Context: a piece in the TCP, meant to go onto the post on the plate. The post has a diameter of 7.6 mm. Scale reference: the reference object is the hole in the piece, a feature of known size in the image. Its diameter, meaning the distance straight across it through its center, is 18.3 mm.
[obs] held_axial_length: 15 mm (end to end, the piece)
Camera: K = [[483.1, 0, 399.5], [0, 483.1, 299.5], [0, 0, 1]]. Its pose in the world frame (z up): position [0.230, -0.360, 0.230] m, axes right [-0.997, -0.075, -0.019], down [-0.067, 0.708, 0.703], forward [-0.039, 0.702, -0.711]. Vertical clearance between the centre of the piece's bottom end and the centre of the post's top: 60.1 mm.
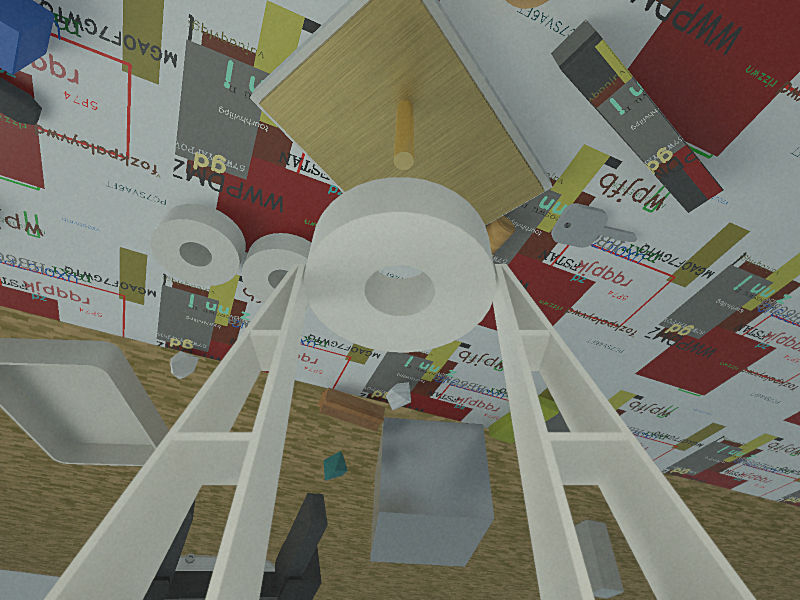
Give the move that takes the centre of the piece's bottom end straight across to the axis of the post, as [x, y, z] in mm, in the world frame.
[-0.3, 3.9, 0.0]
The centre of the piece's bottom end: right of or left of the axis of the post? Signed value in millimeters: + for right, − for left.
-0.1
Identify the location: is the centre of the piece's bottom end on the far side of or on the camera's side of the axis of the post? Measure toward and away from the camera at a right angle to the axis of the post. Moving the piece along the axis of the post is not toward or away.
Camera's side
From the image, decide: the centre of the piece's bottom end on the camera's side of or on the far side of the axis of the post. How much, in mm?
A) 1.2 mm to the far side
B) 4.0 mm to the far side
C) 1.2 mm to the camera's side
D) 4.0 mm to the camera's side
D
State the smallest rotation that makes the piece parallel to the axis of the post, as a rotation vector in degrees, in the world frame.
[0, 0, 0]
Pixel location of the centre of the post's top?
[403, 161]
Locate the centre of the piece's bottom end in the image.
[400, 254]
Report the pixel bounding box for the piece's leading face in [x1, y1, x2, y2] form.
[313, 176, 488, 314]
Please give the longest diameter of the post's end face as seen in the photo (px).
20 px
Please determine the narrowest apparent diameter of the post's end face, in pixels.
18 px
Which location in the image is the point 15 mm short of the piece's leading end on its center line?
[399, 291]
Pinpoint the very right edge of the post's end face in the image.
[413, 161]
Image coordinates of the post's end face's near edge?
[404, 151]
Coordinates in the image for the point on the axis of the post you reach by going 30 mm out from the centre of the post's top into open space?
[402, 206]
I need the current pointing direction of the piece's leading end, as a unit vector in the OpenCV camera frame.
[0.02, -0.70, 0.71]
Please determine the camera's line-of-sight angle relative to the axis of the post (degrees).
29°
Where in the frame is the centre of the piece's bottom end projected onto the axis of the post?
[400, 265]
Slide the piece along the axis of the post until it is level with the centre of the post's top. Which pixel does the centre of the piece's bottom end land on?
[403, 151]
